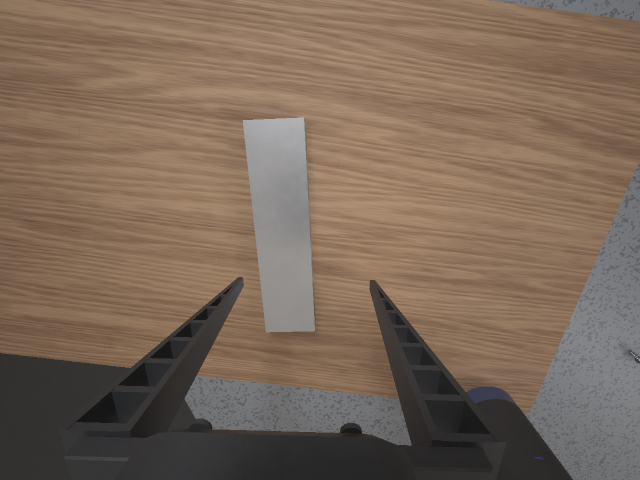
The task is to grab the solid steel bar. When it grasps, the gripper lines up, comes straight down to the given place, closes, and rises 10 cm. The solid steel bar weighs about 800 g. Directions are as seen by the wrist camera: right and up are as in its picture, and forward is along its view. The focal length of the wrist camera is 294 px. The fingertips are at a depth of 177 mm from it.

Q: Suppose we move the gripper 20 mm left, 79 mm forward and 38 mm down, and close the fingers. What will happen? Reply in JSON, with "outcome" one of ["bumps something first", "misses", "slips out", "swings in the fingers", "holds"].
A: {"outcome": "swings in the fingers"}

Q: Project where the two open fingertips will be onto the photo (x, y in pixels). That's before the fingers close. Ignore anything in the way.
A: (244, 312) and (331, 314)

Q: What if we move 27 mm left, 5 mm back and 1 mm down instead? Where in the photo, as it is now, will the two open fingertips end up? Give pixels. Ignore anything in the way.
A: (196, 284) and (325, 287)

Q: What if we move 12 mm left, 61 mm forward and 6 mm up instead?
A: (248, 263) and (342, 265)
